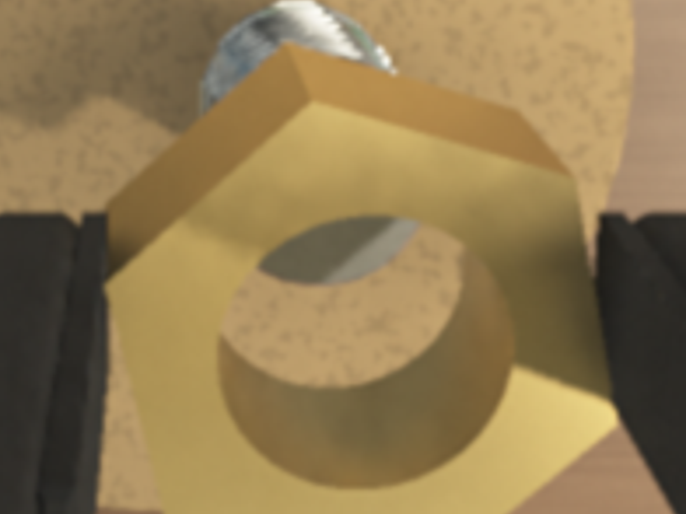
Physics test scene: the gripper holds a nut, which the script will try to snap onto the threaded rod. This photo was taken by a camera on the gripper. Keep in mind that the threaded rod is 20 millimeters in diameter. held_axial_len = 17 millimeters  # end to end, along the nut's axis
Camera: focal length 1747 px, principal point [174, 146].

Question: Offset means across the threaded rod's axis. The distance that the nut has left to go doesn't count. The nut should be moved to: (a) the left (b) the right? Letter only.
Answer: b
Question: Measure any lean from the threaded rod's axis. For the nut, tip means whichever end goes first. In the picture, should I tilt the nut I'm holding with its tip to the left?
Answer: No
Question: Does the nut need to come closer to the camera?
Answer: Yes.
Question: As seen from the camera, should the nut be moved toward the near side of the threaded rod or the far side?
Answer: near
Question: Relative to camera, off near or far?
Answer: Far
